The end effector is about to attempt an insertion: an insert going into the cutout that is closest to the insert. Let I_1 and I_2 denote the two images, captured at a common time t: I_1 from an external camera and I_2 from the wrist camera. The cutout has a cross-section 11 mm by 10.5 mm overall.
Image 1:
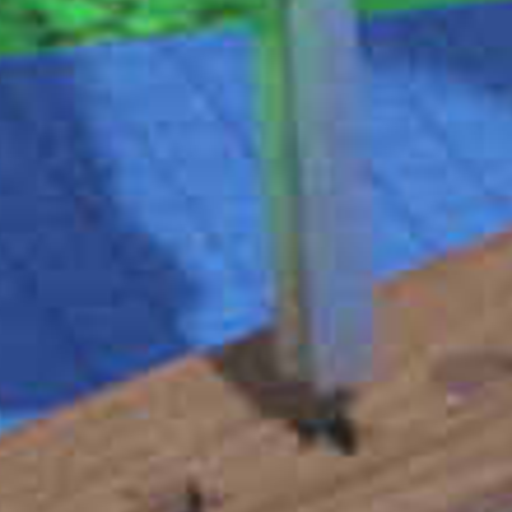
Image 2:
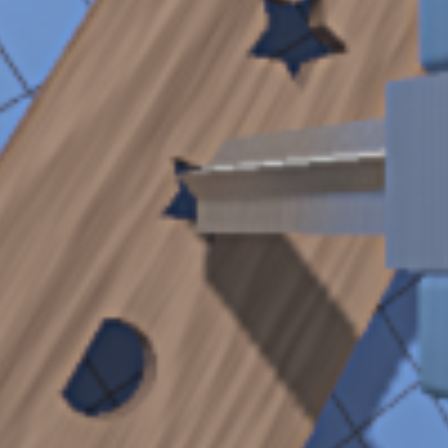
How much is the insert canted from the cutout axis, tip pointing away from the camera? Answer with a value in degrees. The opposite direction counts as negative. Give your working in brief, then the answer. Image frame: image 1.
Tip at (333, 371)
30 mm back along its center line: (312, 97)
If it were straight, that would be at (317, 97)
The difference has a component of 0.1 px away from the camera
At about 3.85 px/mm, that's 0.1 / 3.85 = 0.0 mm
Its back end leans asin(0.0 / 30) = 0° that way
Final answer: 0
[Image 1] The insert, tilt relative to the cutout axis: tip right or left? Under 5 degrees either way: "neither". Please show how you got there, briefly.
Tip at (333, 371)
30 mm back along its center line: (312, 97)
If it were straight, that would be at (317, 97)
The difference has a component of 4.3 px left
At about 10.24 px/mm, that's 4.3 / 10.24 = 0.4 mm
Its back end leans asin(0.4 / 30) = 1° that way, so its tip points right
Final answer: neither
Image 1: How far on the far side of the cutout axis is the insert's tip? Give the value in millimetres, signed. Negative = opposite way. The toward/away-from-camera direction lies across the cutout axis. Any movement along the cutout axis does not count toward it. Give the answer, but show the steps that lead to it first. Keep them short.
Image 1: tip at (333, 371), cutout at (331, 435)
Image 2: tip at (224, 191), cutout at (205, 196)
Let g be the gap along the axis, d the offset away from image 1's camera, and s the offset to the right in image 1
s ≈ 0.5 mm
In image 1 it looks 6.5 mm out along the axis: 0.9 g + 0.44 d = 6.5
In image 2 it looks -0.4 mm across the axis (down is positive): 0.97 d + 0.24 s = -0.4
Solving: g = 7.5 mm, d = -0.5 mm
Final answer: -0.5
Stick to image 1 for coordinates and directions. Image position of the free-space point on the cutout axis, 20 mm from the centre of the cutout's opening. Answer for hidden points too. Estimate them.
(321, 257)
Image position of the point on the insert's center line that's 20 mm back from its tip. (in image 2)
(301, 186)
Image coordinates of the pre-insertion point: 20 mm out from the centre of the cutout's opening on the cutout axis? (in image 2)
(275, 193)
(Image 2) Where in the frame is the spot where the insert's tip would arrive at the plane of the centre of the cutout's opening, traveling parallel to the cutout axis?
(200, 192)
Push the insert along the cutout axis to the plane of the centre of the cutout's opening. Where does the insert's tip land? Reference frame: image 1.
(336, 438)
